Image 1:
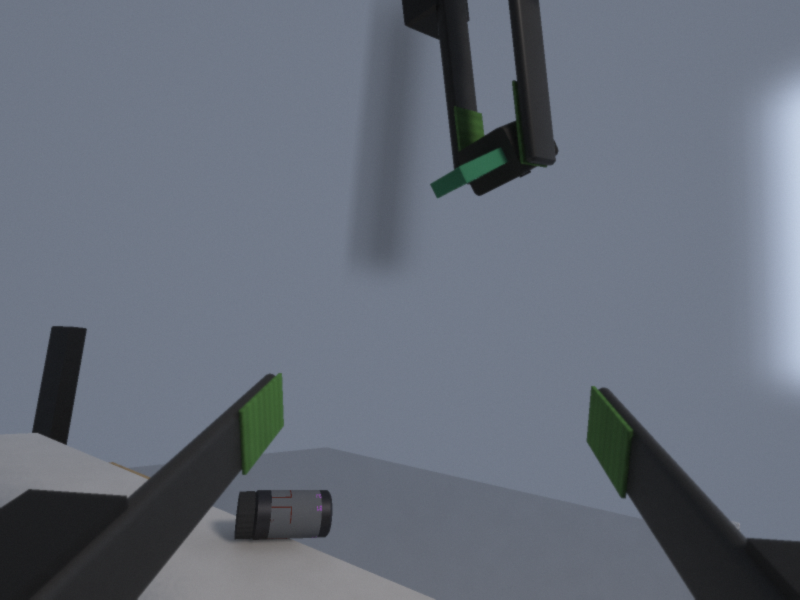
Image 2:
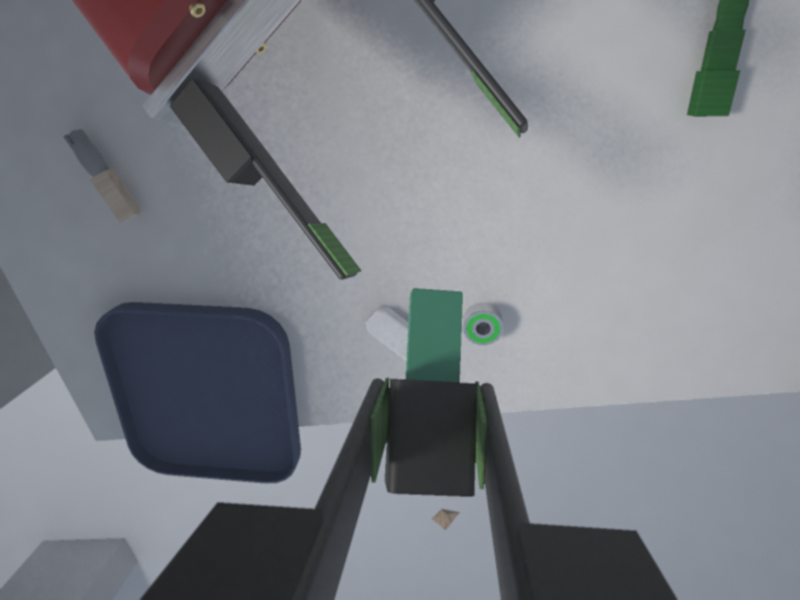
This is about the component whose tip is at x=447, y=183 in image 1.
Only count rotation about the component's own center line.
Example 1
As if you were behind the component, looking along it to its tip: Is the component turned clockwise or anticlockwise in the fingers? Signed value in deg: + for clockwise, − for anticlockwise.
10
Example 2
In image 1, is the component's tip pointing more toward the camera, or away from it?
Toward
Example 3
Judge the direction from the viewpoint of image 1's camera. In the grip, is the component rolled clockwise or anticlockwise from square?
Anticlockwise
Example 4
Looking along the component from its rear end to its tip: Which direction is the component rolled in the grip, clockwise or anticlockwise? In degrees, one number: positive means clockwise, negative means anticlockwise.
10
